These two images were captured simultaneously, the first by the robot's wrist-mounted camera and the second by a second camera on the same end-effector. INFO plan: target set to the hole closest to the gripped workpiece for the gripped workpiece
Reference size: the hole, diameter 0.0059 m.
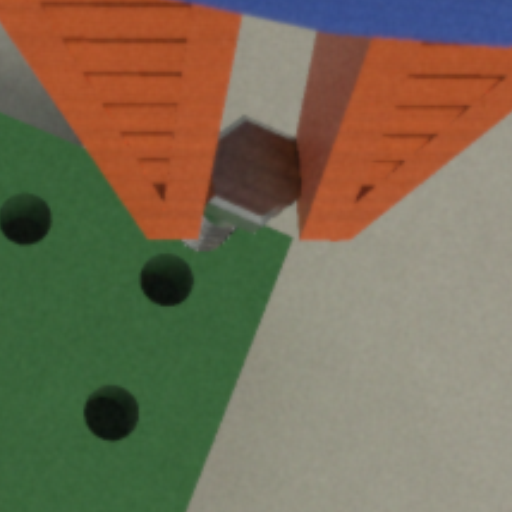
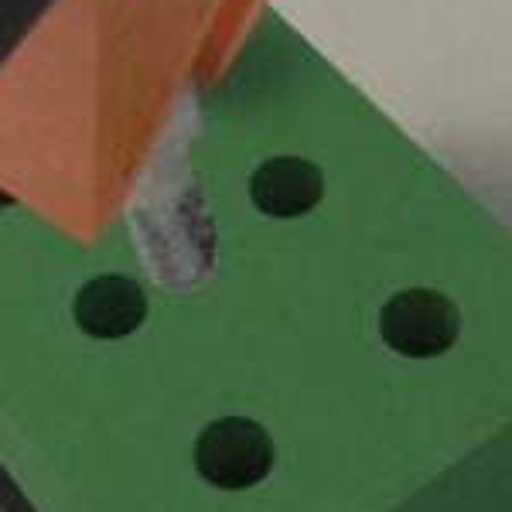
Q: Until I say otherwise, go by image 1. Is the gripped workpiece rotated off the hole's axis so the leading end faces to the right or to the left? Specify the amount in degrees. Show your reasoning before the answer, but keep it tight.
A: Leading end at [201, 226]
20 mm back along its center line: [252, 169]
If it were straight, that would be at [237, 169]
The difference has a component of 15.0 px to the right
At about 12.72 px/mm, that's 15.0 / 12.72 = 1.2 mm
Its rear end leans asin(1.2 / 20) = 3° that way, so its leading end points to the left
Answer: 3° left
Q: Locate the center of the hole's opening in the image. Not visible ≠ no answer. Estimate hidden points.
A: [166, 279]
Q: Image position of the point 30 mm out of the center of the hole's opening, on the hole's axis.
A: [206, 217]
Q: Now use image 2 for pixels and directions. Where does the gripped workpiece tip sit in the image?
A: [181, 256]
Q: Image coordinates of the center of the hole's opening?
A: [234, 452]
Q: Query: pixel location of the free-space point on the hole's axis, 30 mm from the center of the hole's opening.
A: [174, 227]
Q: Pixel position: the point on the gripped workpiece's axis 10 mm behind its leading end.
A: [152, 174]
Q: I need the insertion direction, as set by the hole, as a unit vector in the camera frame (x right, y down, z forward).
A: [0.25, 0.60, 0.75]
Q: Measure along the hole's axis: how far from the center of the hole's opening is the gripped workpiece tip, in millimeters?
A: 26.7 mm
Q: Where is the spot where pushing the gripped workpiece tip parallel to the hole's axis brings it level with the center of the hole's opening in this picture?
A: [233, 452]
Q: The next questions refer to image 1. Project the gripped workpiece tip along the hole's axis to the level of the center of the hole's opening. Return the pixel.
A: [166, 280]
